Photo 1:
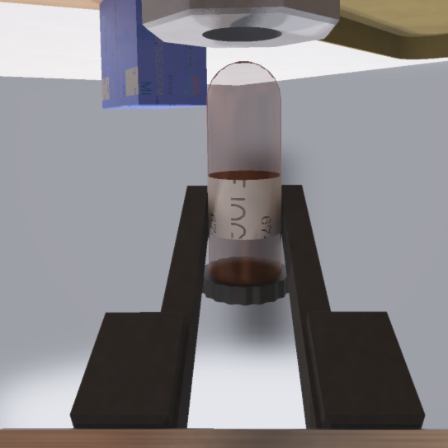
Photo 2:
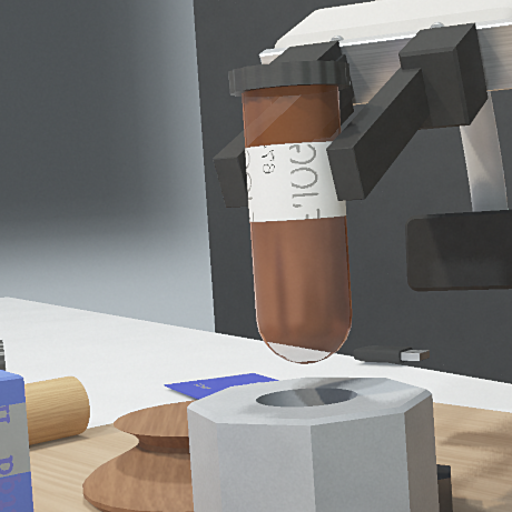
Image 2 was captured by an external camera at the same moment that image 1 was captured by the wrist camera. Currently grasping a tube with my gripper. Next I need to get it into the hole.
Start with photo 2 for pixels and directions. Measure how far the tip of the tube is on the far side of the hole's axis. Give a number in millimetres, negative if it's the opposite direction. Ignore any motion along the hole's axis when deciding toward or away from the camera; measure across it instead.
1

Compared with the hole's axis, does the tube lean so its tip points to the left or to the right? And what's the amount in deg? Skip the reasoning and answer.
0°

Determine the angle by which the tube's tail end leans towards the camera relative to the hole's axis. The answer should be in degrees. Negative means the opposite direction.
0

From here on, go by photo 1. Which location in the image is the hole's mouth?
x=241, y=35

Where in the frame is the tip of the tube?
x=243, y=61

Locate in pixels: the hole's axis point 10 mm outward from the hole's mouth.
x=242, y=64

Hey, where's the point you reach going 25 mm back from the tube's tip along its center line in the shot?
x=244, y=136

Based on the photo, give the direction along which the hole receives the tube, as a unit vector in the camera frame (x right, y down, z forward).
[-0.01, -1.00, -0.08]

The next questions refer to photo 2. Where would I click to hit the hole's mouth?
x=306, y=397

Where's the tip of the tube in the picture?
x=307, y=362

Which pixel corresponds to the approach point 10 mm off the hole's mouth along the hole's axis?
x=304, y=359

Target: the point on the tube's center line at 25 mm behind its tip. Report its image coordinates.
x=301, y=268

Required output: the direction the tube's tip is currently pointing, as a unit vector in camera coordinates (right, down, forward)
[0.06, 1.00, 0.04]

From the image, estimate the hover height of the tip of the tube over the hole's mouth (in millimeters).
9

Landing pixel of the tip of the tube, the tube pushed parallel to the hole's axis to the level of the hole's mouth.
x=309, y=396

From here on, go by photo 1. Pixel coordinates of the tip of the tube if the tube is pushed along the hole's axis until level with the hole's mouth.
x=243, y=34
